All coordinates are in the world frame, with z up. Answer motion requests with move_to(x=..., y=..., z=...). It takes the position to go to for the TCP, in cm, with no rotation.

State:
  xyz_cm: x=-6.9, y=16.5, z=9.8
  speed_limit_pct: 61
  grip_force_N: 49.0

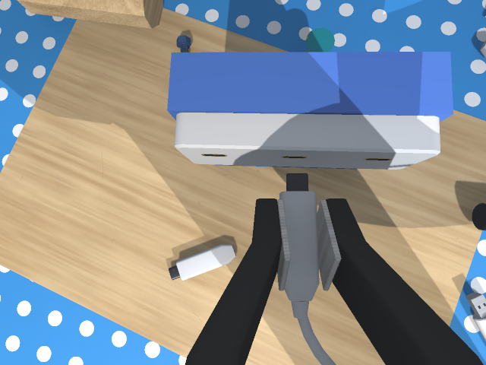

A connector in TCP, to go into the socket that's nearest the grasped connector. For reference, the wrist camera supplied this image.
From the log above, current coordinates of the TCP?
x=-6.9, y=16.5, z=9.8
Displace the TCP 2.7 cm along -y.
move_to(x=-6.9, y=13.8, z=9.8)
